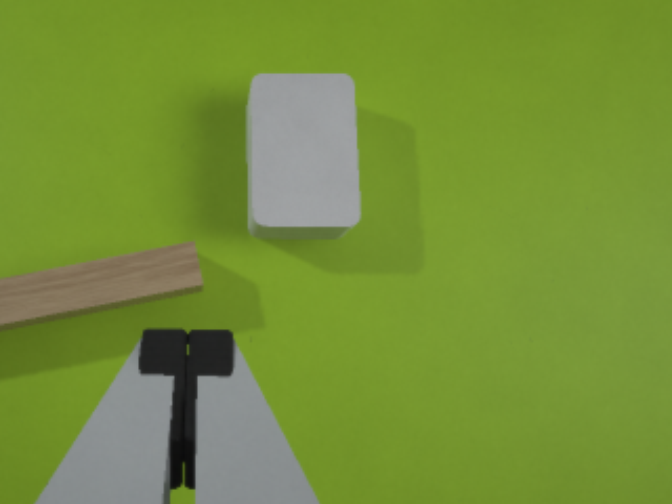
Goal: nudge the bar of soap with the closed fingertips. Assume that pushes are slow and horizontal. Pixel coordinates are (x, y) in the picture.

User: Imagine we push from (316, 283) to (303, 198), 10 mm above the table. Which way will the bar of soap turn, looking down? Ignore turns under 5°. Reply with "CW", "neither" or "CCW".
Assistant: neither
